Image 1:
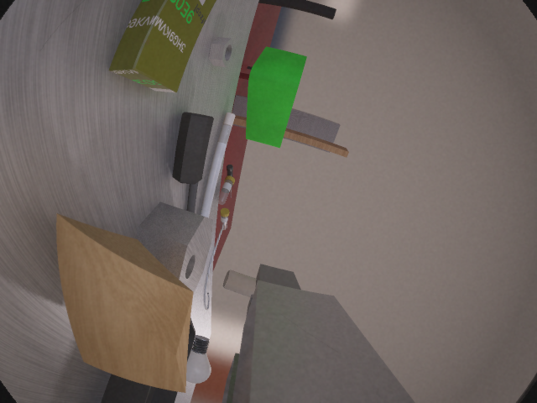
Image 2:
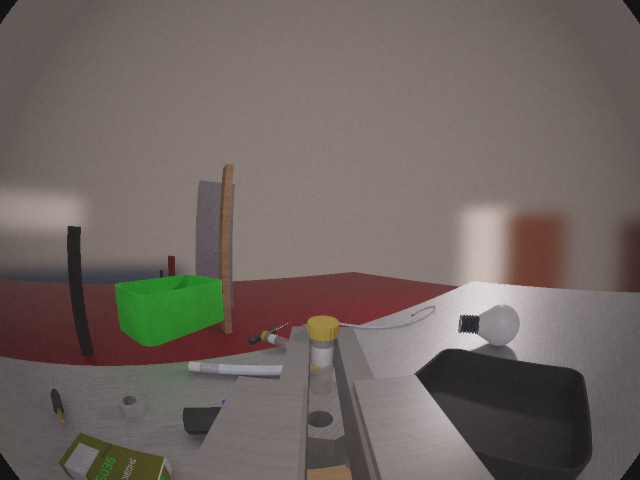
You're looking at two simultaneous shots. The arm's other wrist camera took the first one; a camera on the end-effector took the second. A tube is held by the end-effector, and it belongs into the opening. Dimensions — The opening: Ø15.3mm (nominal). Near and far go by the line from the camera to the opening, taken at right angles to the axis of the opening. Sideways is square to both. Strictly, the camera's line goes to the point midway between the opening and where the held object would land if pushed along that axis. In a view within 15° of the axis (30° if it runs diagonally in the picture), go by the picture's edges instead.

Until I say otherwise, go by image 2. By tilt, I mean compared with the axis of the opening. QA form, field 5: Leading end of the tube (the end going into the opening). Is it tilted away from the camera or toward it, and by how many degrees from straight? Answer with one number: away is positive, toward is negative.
6°
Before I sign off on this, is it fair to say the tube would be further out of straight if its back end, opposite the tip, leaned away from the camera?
No
